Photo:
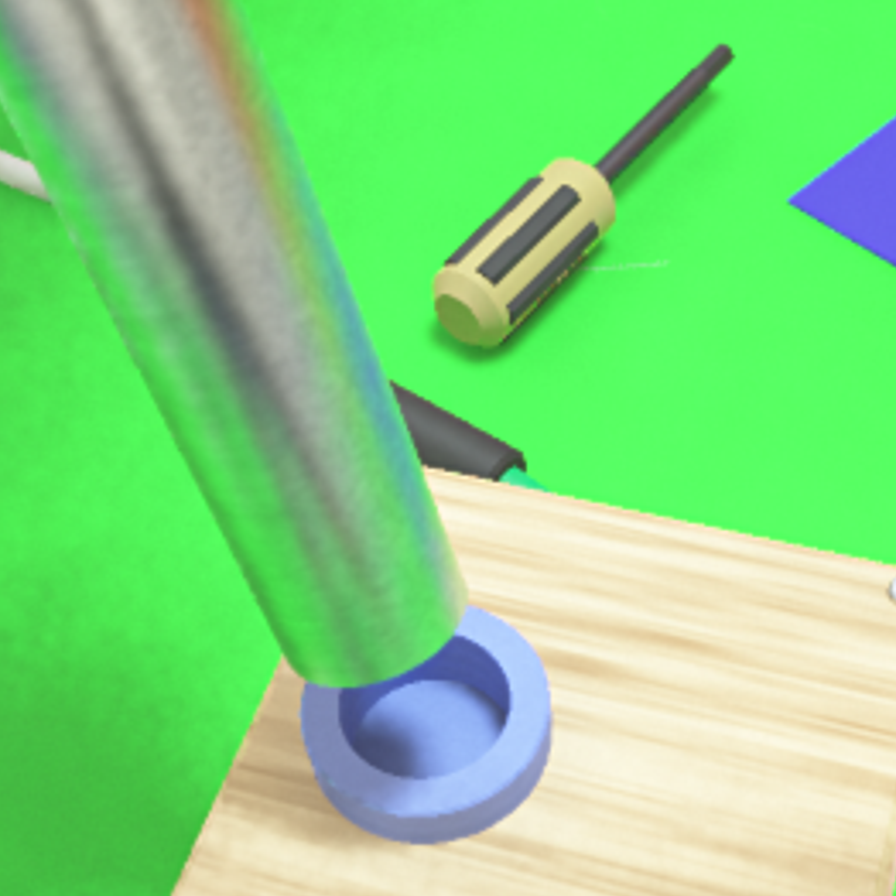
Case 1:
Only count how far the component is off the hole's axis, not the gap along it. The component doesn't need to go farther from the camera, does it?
Yes, it does.
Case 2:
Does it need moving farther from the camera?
Yes.
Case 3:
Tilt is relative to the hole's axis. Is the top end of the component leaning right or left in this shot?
Left.
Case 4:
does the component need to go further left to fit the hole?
no
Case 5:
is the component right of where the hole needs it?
no
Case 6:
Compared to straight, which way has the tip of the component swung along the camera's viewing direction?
Toward the camera
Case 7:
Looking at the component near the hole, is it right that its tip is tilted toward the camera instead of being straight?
Yes
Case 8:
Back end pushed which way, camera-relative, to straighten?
Toward the camera.
